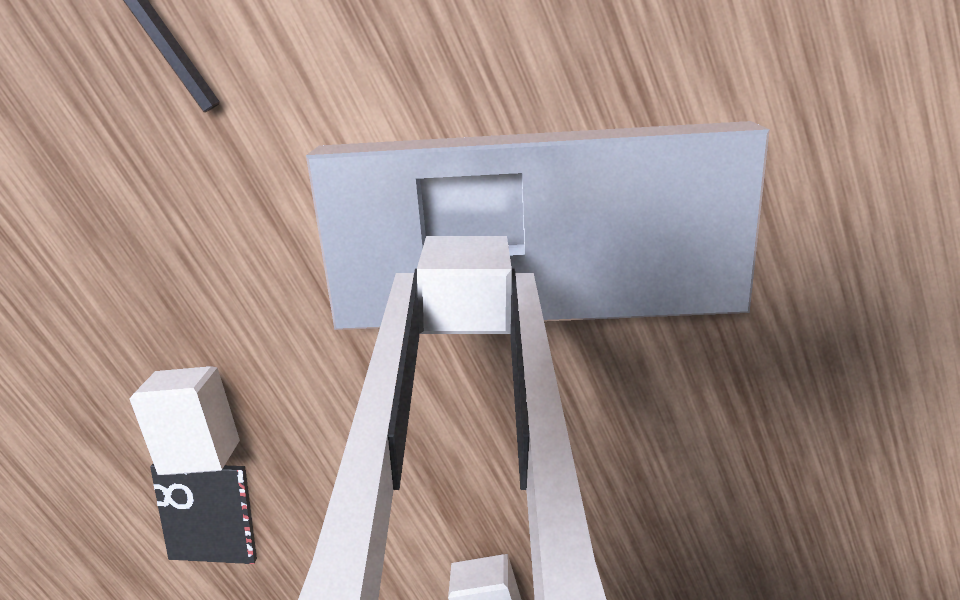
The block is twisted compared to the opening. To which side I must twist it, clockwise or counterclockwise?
Counterclockwise
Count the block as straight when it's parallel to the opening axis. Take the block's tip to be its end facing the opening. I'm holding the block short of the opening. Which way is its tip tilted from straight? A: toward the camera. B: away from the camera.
B
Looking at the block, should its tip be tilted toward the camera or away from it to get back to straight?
toward
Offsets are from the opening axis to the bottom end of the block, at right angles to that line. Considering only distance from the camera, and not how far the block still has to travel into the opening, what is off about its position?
It is too far from the camera
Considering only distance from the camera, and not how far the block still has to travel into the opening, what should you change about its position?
Move it closer to the camera
